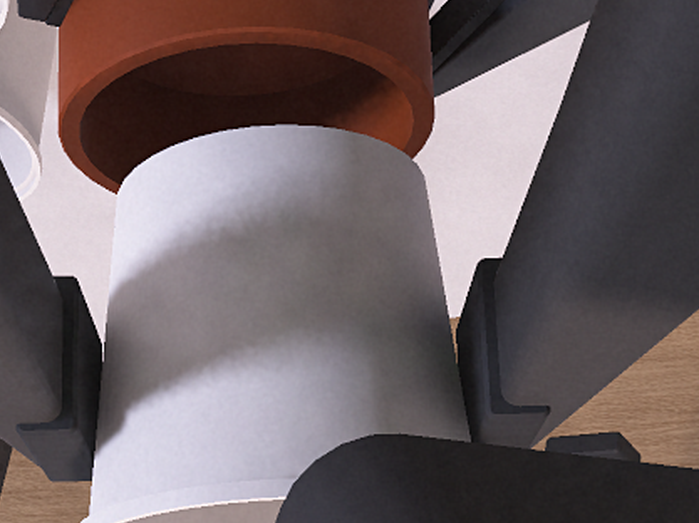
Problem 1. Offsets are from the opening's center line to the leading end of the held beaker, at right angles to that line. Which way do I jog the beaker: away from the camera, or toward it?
toward
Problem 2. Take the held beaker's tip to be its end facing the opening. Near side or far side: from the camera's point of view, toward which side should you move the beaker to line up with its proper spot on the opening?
Near side
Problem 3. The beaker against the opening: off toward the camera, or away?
away
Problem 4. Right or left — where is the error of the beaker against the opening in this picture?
Right
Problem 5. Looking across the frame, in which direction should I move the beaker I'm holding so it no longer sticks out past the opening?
To the left.
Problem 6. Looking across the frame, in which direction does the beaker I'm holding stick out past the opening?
To the right.
